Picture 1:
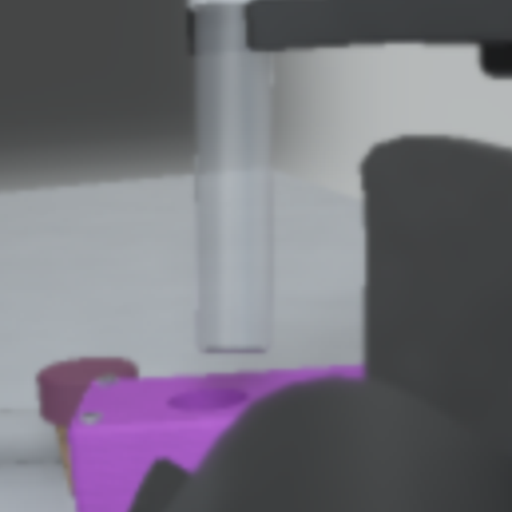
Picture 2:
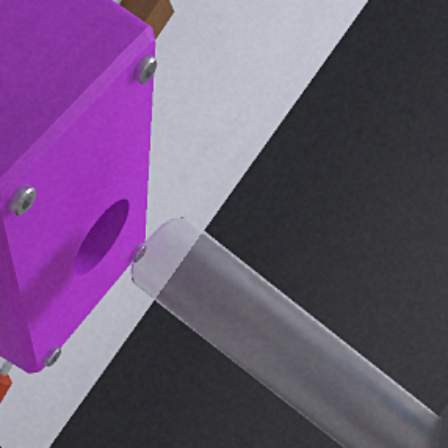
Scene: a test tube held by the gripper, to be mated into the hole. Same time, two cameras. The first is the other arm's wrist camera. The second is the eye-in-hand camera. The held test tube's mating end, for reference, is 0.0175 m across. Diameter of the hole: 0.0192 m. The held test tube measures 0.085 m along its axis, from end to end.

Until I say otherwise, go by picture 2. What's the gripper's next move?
Tilt the test tube's tail end 5° up in the image and 6° away from the camera, pivoting on its tip. Shift the test tube 4.5 mm down in the image and 5.6 mm away from the camera. Then push it straight in.
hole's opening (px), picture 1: [208, 399]
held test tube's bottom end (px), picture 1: [233, 350]
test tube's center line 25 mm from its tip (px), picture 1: [233, 240]
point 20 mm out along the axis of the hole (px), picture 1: [201, 315]
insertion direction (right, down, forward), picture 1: [0.05, 0.98, 0.19]
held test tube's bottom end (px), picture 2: [157, 248]
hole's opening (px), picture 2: [102, 237]
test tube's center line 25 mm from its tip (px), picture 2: [253, 323]
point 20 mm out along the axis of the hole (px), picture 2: [185, 291]
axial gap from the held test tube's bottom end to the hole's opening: 11.7 mm
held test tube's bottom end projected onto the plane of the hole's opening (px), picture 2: [107, 215]
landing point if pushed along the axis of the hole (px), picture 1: [237, 399]
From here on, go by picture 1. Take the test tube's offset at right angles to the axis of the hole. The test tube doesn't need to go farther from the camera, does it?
Yes, it does.
